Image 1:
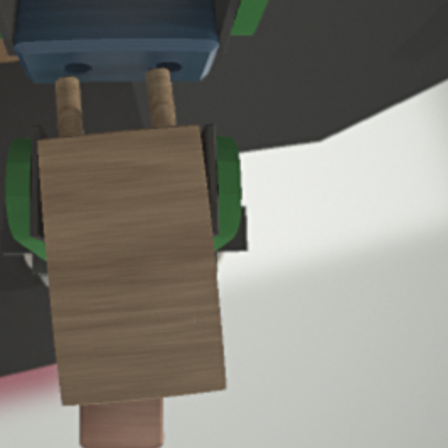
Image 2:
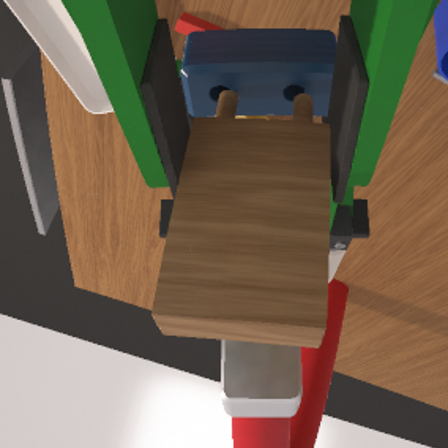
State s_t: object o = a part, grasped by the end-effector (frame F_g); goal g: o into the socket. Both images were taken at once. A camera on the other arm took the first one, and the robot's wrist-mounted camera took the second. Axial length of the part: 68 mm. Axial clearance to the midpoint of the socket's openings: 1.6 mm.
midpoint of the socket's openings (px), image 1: (122, 67)
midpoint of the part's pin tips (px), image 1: (111, 74)
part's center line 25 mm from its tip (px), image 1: (123, 187)
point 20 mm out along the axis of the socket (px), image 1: (123, 156)
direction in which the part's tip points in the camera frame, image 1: [-0.10, -0.99, 0.10]
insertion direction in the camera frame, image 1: [-0.01, -0.99, 0.11]
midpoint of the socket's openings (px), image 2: (257, 93)
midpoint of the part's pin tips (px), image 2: (266, 96)
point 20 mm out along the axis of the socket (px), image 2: (257, 144)
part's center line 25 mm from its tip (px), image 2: (258, 163)
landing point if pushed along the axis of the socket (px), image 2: (266, 93)
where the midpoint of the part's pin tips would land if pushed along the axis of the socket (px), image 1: (111, 68)
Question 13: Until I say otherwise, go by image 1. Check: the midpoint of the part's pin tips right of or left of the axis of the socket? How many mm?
left, 2.4 mm
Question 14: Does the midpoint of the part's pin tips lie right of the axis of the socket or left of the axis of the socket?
left
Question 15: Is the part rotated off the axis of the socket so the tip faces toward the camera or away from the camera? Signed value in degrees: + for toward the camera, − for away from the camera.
+1
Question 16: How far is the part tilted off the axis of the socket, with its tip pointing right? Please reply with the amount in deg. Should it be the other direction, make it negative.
-5
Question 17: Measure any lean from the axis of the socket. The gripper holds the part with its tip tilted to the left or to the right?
The tip is tilted to the left.
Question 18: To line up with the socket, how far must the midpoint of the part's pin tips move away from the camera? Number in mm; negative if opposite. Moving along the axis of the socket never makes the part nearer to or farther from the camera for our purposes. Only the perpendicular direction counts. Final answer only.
0.0
